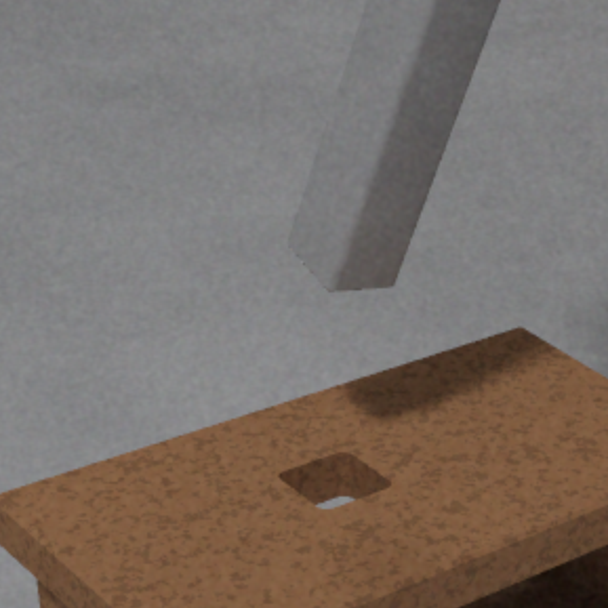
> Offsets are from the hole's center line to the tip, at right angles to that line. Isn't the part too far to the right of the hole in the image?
Yes
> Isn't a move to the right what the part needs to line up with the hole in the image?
No
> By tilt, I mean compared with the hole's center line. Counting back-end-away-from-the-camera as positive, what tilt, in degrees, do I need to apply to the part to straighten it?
6.8 degrees
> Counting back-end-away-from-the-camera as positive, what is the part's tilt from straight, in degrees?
-6.8 degrees
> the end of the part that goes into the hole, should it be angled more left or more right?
right
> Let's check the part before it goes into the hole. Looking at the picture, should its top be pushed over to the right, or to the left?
Left
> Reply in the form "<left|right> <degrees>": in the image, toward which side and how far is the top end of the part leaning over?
right 17.4
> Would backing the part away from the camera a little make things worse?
Yes
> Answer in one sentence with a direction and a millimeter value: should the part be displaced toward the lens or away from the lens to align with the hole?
It should be displaced 3 mm toward the lens.
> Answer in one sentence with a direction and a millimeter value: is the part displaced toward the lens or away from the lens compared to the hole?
It is displaced 3 mm away from the lens.
